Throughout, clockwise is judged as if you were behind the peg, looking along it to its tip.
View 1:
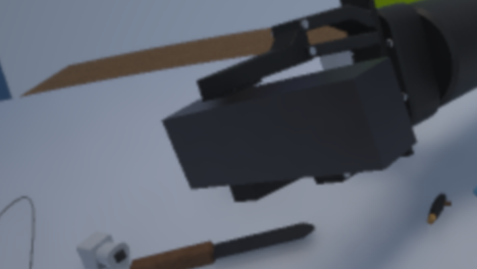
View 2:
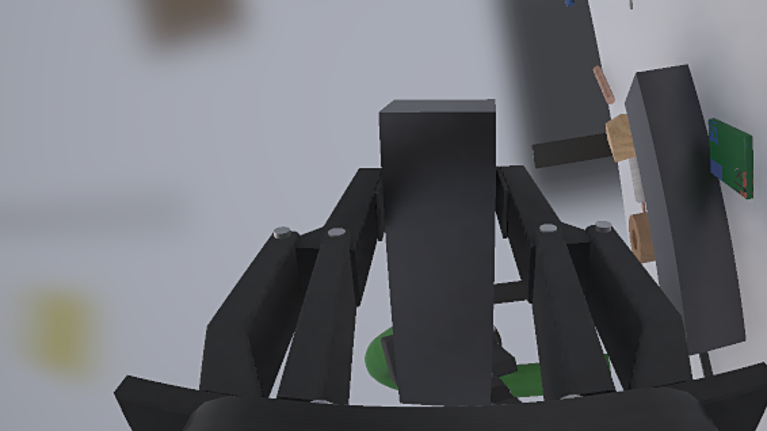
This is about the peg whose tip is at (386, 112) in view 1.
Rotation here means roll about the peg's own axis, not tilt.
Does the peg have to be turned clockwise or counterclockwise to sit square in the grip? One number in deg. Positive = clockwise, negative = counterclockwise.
-6
